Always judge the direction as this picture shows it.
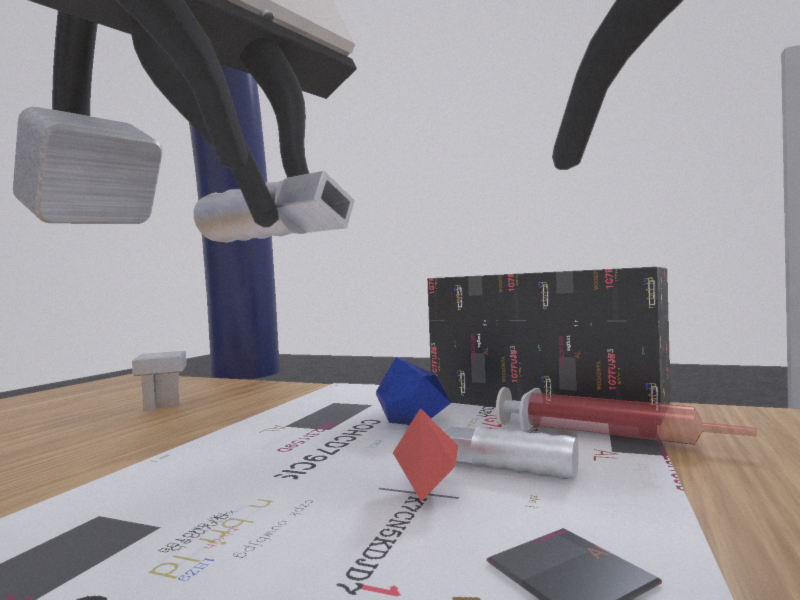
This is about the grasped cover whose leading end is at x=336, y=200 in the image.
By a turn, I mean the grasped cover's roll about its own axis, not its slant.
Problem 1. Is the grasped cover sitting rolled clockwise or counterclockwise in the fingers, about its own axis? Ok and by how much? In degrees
Clockwise, 30.3°
